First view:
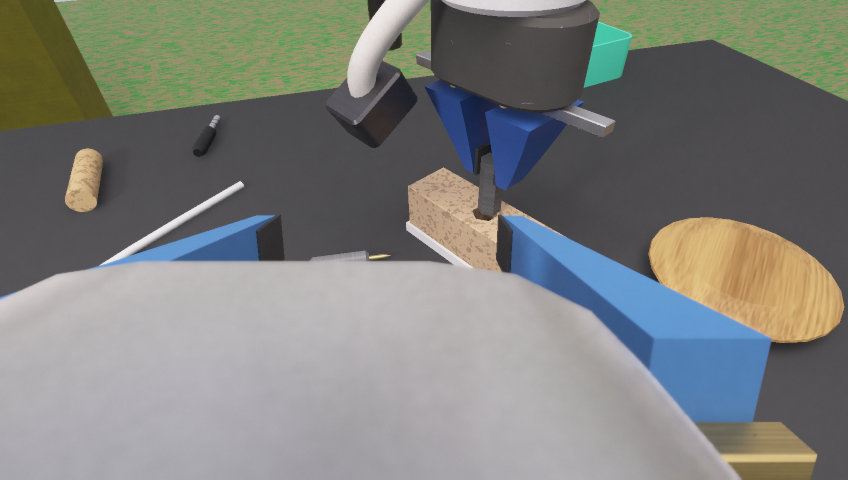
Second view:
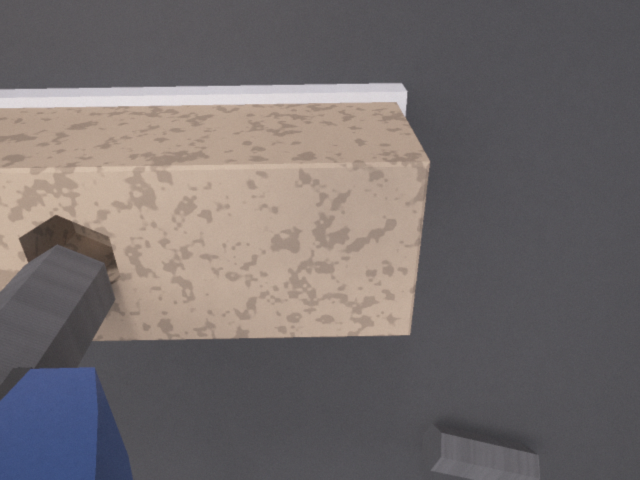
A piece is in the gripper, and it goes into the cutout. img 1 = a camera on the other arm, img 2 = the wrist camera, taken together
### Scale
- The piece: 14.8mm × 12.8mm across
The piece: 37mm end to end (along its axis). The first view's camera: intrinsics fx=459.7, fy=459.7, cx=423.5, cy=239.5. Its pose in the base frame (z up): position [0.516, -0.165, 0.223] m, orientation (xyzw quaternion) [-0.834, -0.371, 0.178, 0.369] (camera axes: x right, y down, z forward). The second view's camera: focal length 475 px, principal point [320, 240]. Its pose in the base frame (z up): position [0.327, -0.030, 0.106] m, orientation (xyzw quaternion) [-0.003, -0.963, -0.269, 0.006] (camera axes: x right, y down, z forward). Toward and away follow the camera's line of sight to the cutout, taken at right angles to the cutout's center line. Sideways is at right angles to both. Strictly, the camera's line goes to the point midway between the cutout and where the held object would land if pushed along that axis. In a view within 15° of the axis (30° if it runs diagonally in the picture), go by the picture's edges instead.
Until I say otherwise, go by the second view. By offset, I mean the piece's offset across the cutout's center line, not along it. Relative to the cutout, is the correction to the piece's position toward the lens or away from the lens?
Toward the lens

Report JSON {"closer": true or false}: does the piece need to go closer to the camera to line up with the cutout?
{"closer": true}

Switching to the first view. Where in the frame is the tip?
[489, 208]

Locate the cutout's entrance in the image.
[484, 213]

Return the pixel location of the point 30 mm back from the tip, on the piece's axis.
[492, 168]

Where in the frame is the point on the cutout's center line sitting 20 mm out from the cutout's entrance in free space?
[487, 187]

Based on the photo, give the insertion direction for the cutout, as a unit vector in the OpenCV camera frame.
[0.02, 0.75, 0.67]

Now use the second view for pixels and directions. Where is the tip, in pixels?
[71, 282]

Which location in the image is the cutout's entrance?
[71, 259]

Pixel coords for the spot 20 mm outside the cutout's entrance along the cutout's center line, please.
[3, 346]

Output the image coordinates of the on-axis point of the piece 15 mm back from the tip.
[23, 347]

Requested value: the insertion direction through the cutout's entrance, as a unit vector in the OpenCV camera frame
[-0.01, -0.52, 0.85]

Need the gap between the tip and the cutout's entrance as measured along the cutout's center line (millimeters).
1.7 mm

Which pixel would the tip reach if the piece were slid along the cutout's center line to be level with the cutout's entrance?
[75, 276]

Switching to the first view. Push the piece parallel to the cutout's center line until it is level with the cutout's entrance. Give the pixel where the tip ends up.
[488, 210]

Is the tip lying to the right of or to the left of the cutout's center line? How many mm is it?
right, 2.4 mm

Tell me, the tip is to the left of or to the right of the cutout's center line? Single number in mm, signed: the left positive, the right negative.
-2.4
